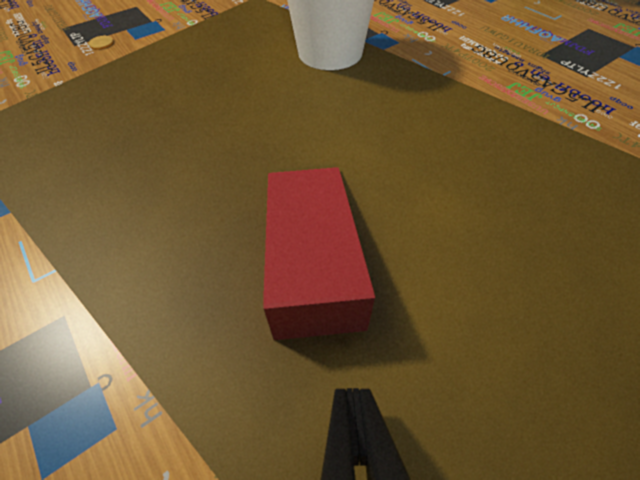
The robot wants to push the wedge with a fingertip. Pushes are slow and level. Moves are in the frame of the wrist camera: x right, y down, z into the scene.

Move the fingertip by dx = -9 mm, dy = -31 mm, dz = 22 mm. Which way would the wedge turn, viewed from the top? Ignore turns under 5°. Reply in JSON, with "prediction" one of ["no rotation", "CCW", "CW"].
{"prediction": "no rotation"}

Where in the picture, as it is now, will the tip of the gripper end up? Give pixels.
[328, 304]

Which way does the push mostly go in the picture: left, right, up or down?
up

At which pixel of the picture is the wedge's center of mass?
[312, 253]

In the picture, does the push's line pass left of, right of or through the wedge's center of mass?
Through it
